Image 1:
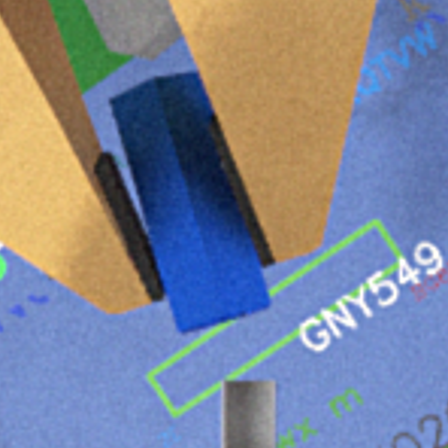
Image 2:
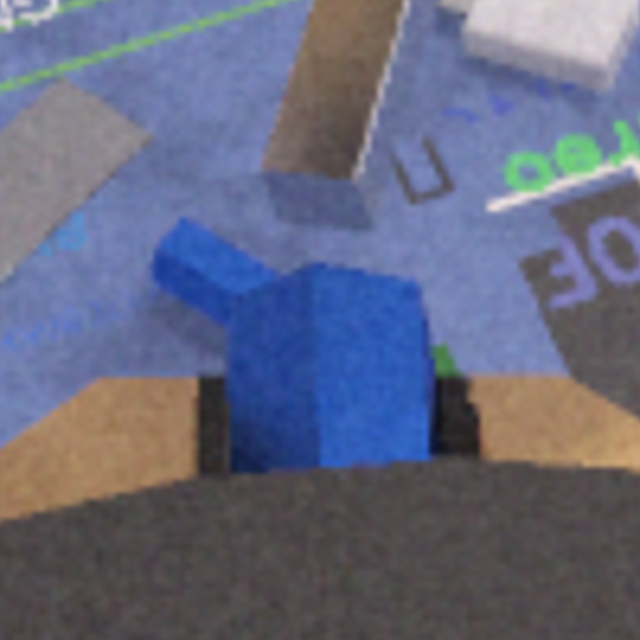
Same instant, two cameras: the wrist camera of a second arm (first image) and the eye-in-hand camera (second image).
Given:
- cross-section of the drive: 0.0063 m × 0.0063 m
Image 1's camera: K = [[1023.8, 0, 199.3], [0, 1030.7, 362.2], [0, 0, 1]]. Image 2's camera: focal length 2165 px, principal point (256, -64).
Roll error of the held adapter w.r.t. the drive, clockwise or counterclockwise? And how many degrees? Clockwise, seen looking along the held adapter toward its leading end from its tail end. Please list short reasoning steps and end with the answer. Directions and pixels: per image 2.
Across its leading end, its midline runs from (237, 323) to (425, 305)
Matched to the drive, that would run from (238, 325) to (424, 303)
So it's rolled about 2° clockwise
So: 2 degrees clockwise
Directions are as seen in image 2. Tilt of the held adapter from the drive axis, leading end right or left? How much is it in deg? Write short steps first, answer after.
Leading end at (330, 314)
10 mm back along its center line: (336, 470)
If it were straight, that would be at (286, 470)
The difference has a component of 47.5 px right
At about 17.71 px/mm, that's 47.5 / 17.71 = 2.7 mm
Its tail end leans asin(2.7 / 10) = 16° that way, so its leading end points left
So: 16 degrees left
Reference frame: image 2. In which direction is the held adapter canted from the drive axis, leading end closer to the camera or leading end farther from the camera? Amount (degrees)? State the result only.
6 degrees farther
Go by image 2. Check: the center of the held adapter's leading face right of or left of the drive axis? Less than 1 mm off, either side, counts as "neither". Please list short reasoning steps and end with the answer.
Leading end at (330, 314), drive at (316, 201)
Gap along the axis ≈ 6.9 mm
Pushed straight on, it lands at (359, 213)
Its miss has a component of 44.0 px right
Scale that way ≈ 16.37 px/mm
Offset = 44.0 / 16.37 = 2.7 mm
So: Right
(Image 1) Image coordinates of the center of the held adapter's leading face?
(225, 320)
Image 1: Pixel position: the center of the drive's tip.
(247, 380)
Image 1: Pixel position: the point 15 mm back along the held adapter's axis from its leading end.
(189, 198)
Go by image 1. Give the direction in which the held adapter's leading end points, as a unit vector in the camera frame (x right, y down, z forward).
[0.29, 0.96, 0.00]
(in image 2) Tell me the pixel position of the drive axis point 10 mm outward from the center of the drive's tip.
(273, 347)
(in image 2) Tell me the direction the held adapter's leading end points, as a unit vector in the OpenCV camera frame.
[-0.01, -0.78, 0.63]
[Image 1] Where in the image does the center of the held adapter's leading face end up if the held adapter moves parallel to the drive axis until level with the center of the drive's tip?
(225, 380)
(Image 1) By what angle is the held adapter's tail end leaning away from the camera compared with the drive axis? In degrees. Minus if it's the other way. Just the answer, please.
-1
